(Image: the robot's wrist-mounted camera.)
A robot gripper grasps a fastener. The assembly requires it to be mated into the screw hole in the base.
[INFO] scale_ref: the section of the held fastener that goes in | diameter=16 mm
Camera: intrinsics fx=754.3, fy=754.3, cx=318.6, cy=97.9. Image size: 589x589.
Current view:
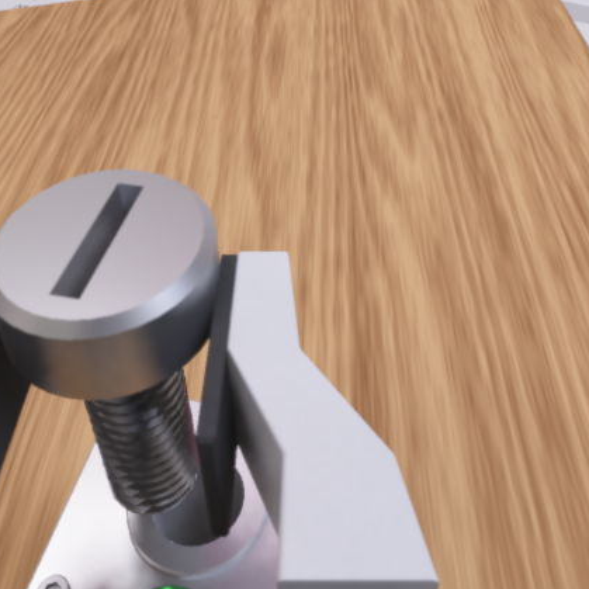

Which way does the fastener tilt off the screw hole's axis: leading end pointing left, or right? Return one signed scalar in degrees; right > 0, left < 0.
0
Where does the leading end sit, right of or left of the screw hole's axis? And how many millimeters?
6.4 mm left
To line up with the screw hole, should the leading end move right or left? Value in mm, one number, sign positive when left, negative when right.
-6.4
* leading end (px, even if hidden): [155, 471]
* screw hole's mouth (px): [198, 497]
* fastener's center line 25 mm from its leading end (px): [135, 387]
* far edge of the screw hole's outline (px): [188, 455]
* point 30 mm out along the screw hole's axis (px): [181, 401]
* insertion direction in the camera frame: [0.00, 0.82, 0.57]
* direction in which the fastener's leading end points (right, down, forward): [0.00, 0.82, 0.57]
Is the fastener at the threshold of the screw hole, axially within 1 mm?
no
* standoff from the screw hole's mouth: 9.4 mm
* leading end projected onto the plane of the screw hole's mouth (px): [161, 499]
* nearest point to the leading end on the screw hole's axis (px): [193, 469]
